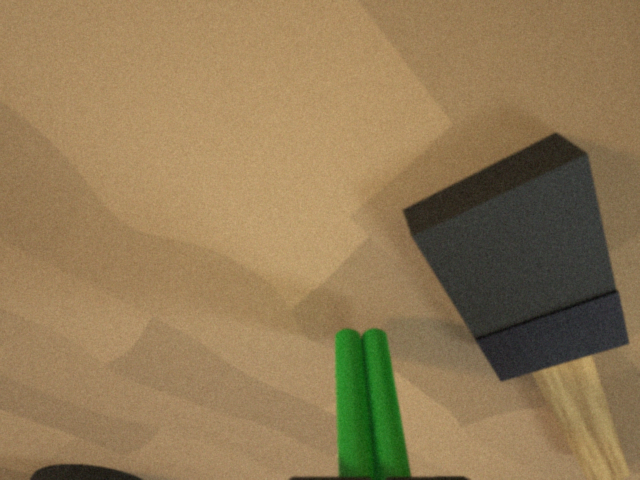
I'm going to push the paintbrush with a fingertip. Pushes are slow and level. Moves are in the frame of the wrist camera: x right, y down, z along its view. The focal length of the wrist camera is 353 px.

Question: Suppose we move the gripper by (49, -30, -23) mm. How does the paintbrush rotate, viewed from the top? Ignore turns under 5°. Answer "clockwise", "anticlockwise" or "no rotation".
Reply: clockwise
